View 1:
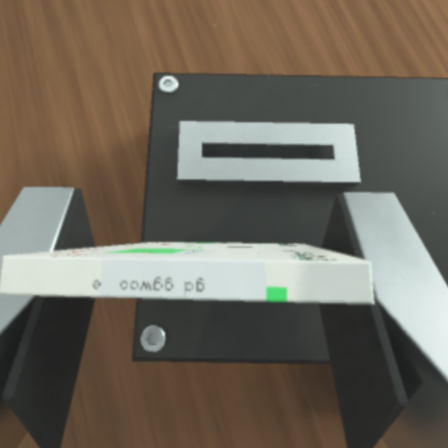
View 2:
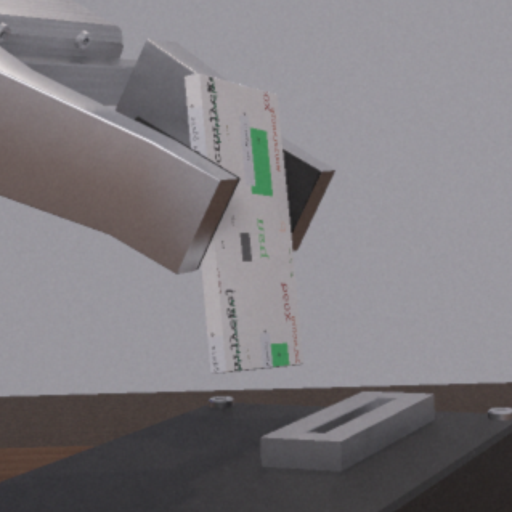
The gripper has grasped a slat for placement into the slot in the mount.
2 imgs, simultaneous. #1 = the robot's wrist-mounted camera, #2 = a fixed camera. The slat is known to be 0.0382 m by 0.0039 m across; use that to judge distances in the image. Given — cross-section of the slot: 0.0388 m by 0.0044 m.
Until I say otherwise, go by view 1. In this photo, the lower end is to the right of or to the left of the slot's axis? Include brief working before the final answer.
Lower end at (226, 251), slot at (267, 150)
Gap along the axis ≈ 6.9 mm
Pushed straight in, it lands at (225, 253)
Its miss has a component of 45.9 px to the left
Scale that way ≈ 3.58 px/mm
Offset = 45.9 / 3.58 = 12.8 mm
Final answer: Left

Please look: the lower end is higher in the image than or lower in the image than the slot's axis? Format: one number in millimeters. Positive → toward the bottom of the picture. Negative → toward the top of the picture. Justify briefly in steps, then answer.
Lower end at (226, 251), slot at (267, 150)
Gap along the axis ≈ 6.9 mm
Pushed straight in, it lands at (225, 253)
Its miss has a component of 102.8 px toward the bottom of the picture
Scale that way ≈ 3.57 px/mm
Offset = 102.8 / 3.57 = 28.8 mm
Final answer: 28.8

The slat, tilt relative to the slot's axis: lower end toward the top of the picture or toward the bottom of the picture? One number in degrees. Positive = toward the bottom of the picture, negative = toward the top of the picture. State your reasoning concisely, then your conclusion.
Lower end at (226, 251)
50 mm back along its center line: (200, 265)
If it were straight, that would be at (240, 217)
The difference has a component of 48.2 px toward the bottom of the picture
At about 7.26 px/mm, that's 48.2 / 7.26 = 6.6 mm
Its top leans asin(6.6 / 50) = 8° that way, so its lower end points toward the top of the picture
Final answer: -8
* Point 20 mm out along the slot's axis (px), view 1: (278, 125)
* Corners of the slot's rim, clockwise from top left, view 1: (201, 142), (333, 144), (334, 159), (201, 157)
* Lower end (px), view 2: (259, 369)
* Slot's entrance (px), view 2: (353, 414)
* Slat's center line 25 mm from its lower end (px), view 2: (249, 261)
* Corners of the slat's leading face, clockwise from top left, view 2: (210, 374), (226, 372), (304, 364), (289, 366)
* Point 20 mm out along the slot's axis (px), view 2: (350, 321)
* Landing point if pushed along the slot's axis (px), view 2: (260, 398)
